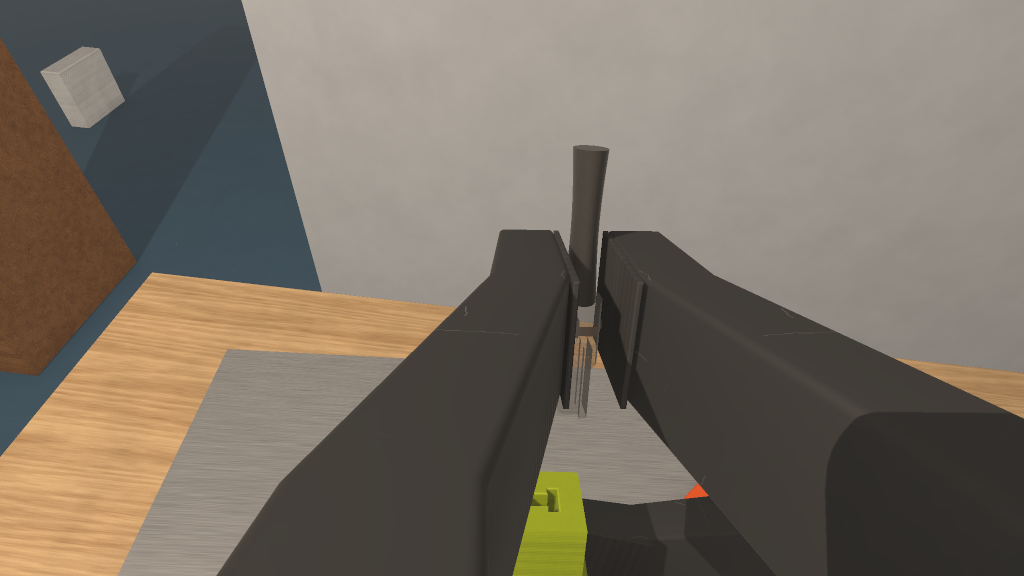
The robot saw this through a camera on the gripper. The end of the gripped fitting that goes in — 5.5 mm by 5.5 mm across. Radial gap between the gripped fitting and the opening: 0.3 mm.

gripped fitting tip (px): [570, 411]
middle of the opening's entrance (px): [543, 499]
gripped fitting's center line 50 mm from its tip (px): [590, 159]
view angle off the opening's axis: 45 degrees
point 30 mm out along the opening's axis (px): [552, 378]
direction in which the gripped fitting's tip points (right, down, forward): [-0.02, 0.94, 0.35]
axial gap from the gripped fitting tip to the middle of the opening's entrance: 19 mm
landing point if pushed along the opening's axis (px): [563, 482]
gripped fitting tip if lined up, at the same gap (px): [549, 425]
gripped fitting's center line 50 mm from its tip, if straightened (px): [592, 162]
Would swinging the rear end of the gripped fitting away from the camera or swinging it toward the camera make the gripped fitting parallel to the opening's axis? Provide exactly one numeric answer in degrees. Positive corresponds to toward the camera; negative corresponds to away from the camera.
4
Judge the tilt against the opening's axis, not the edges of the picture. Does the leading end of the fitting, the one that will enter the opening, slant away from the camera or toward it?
toward
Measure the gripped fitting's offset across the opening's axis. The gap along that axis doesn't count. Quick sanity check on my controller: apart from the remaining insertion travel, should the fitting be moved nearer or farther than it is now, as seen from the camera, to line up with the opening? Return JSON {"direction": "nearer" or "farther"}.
{"direction": "nearer"}
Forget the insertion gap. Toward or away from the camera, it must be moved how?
Toward the camera
